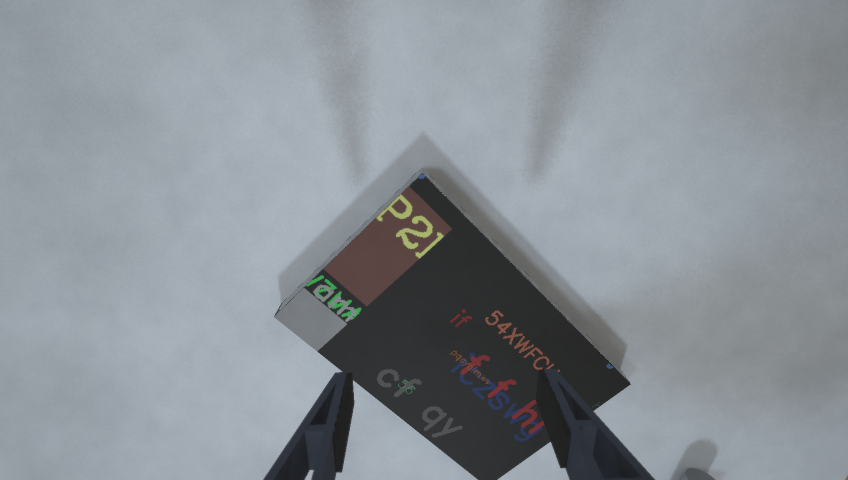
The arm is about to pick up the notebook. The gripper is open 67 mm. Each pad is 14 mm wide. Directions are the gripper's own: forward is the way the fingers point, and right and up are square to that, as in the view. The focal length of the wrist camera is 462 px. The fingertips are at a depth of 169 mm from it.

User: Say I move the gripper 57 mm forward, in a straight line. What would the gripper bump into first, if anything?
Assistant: The notebook

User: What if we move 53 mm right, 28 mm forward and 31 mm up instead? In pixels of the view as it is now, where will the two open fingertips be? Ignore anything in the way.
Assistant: (490, 277) and (656, 275)

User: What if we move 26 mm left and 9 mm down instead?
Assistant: (285, 409) and (466, 406)

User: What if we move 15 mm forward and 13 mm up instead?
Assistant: (356, 334) and (529, 331)

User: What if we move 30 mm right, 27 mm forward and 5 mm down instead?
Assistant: (433, 355) and (590, 352)
